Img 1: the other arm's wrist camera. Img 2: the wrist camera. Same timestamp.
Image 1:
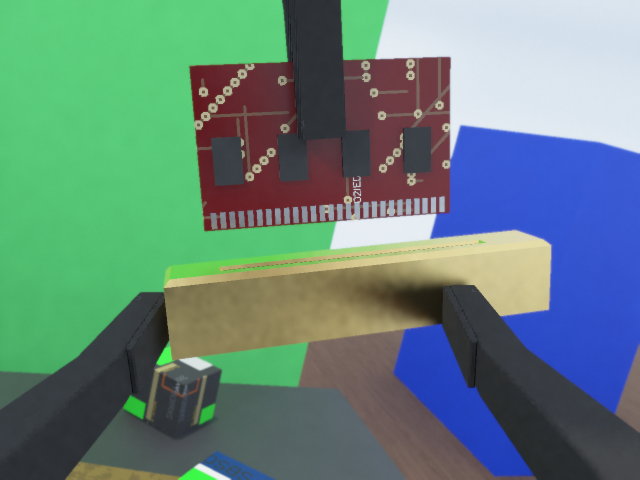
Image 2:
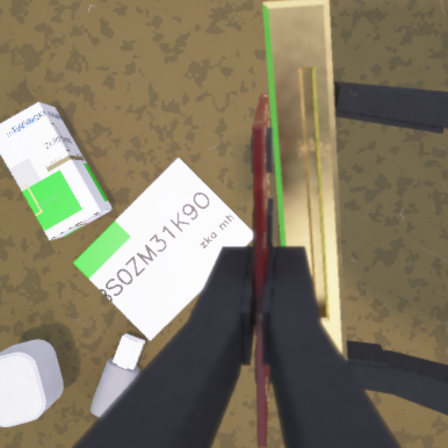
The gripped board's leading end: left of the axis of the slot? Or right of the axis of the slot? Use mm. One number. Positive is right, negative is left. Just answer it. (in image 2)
-10.5
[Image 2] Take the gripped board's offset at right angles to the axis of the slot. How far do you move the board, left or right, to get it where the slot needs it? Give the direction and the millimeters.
10.5 mm right
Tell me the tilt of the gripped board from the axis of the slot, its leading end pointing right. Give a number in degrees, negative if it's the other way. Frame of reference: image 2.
-1
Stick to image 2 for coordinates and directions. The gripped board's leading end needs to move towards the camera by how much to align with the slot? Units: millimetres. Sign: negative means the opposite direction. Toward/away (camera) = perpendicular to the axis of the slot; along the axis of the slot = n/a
+3.9
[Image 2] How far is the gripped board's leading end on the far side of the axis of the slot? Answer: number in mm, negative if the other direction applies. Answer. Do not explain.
+3.9
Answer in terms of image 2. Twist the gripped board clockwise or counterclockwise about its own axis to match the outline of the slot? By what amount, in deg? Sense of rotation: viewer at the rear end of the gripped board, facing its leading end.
4° counterclockwise
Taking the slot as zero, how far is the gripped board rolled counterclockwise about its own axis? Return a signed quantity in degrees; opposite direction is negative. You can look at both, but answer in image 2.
-4
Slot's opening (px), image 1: (357, 254)
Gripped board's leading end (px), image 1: (330, 221)
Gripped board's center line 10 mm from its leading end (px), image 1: (328, 177)
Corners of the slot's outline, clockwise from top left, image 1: (224, 267), (476, 240), (480, 242), (225, 269)
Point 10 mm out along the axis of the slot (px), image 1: (355, 207)
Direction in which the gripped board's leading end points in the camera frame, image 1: [0.04, 0.97, 0.23]
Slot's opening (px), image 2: (315, 201)
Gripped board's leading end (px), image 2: (265, 226)
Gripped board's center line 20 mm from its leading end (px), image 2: (262, 262)
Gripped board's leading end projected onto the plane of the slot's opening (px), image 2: (266, 217)
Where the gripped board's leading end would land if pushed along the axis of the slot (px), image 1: (331, 245)
